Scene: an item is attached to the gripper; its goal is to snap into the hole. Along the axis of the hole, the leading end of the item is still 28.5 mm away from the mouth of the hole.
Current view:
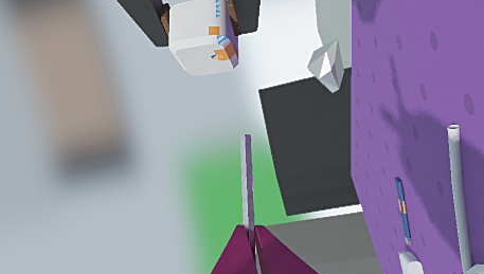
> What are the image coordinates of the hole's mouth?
x=217, y=56
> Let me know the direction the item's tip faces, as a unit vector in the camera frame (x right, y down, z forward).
[0.01, -0.98, 0.19]
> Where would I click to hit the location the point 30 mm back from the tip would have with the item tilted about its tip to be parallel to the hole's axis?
x=248, y=229
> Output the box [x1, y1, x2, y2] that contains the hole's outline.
[210, 54, 223, 59]
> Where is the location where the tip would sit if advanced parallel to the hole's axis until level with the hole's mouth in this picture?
x=243, y=55
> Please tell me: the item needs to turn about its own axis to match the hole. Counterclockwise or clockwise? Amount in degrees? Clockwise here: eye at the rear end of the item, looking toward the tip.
Can't tell exactly from this view: somewhere between 22 deg clockwise and 19 deg counterclockwise. I'd look again from closer, or from another side.
